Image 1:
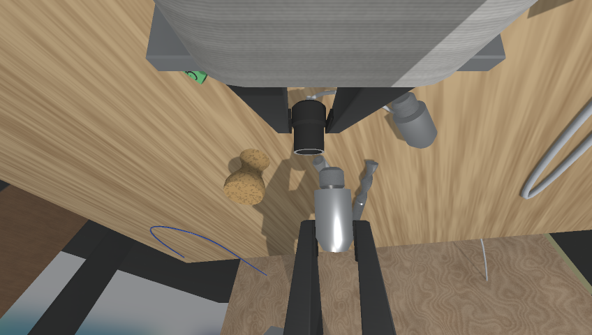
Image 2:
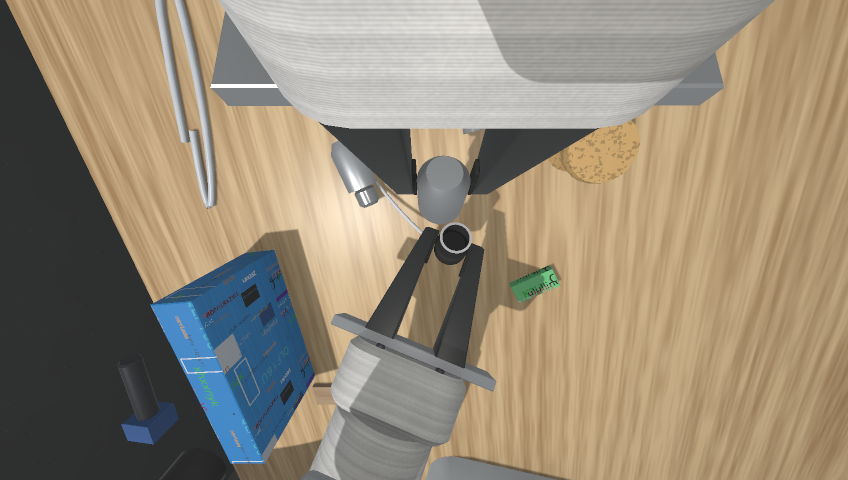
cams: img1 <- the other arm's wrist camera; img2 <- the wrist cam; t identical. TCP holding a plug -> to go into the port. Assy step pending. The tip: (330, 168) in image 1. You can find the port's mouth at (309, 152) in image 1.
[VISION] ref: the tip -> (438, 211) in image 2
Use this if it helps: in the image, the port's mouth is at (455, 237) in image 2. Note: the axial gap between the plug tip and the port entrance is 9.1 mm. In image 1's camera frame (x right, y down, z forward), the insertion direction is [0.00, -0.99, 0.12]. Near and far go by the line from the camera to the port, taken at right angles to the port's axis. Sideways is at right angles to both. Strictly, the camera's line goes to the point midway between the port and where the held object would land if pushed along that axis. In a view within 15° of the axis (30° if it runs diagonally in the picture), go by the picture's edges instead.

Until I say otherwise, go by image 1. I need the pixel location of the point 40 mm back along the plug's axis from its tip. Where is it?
(334, 233)
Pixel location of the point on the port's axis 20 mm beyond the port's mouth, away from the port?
(309, 185)
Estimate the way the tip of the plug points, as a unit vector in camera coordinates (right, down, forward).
[-0.02, -0.98, 0.20]
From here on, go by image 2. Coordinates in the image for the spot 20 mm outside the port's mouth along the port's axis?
(461, 226)
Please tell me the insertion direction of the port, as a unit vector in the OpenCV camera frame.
[-0.04, 0.28, 0.96]
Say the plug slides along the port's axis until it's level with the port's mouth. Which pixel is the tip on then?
(437, 217)
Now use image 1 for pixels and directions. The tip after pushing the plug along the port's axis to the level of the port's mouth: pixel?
(330, 154)
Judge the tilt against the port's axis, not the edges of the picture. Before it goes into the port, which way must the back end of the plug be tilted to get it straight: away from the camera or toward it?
The back end must be tilted 4° away from the camera.
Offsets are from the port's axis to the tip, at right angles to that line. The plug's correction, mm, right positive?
-13.5 mm
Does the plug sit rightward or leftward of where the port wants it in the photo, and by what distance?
Rightward, 13.5 mm
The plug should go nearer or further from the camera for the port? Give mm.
Nearer, 9.3 mm.
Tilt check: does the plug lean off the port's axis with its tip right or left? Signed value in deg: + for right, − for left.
-1
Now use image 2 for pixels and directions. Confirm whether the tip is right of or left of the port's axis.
Left
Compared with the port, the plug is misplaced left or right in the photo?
Left
